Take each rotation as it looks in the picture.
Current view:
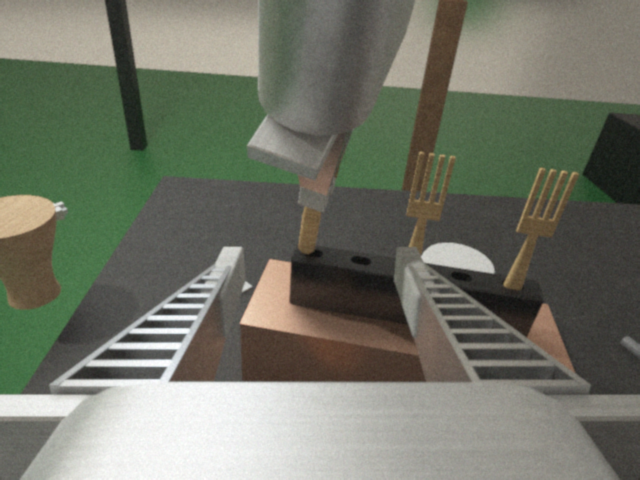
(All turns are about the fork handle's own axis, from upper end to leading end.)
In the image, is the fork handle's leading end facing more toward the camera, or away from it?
away
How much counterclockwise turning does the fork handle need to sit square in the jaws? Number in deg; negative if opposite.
-13
